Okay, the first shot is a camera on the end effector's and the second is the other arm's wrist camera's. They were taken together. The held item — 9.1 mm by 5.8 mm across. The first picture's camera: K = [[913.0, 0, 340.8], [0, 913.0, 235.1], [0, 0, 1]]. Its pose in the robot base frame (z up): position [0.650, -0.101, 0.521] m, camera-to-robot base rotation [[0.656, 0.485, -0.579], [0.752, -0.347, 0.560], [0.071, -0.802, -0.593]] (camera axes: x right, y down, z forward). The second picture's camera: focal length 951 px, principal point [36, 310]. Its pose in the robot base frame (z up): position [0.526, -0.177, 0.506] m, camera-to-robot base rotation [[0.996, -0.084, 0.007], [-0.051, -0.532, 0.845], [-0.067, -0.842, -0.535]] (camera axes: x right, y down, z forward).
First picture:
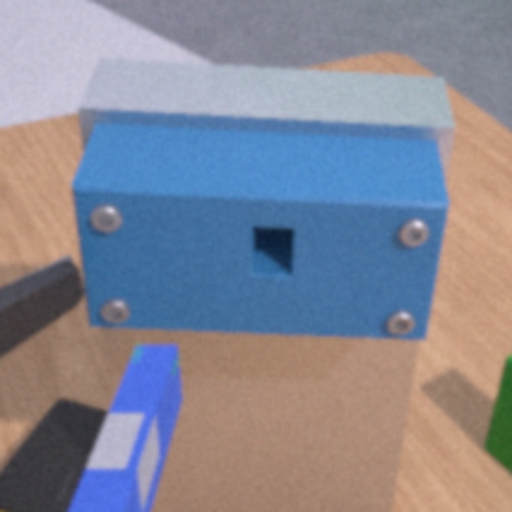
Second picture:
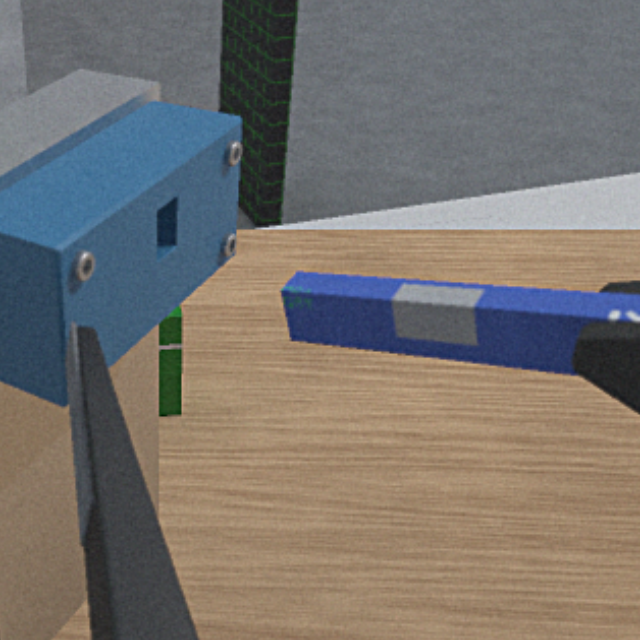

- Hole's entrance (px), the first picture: [272, 252]
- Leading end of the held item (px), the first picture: [159, 372]
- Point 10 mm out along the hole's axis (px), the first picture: [269, 289]
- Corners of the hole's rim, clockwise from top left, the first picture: [252, 227], [294, 229], [291, 276], [251, 275]
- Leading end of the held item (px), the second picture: [294, 306]
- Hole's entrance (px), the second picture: [167, 229]
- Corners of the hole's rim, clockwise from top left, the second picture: [157, 211], [177, 196], [176, 246], [157, 262]
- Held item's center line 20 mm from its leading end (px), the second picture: [424, 318]
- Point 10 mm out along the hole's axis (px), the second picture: [216, 242]
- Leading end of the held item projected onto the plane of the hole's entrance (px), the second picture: [123, 256]
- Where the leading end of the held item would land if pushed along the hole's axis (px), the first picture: [185, 241]
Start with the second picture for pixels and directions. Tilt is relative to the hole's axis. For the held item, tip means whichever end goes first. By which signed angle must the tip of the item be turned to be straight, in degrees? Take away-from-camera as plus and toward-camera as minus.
-9°
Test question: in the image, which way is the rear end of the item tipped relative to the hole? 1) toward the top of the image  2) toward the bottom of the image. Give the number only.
1
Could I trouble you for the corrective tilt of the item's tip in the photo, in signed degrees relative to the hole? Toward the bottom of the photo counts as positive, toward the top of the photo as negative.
-10°
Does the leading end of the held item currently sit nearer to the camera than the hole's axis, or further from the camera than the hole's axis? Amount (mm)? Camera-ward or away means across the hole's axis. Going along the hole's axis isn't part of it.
13 mm nearer
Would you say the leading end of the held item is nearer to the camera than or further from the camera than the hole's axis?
Nearer
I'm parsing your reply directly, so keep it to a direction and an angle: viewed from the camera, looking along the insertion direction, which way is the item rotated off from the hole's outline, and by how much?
counterclockwise 4°
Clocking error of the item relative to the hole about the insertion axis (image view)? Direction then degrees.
CCW 4 deg
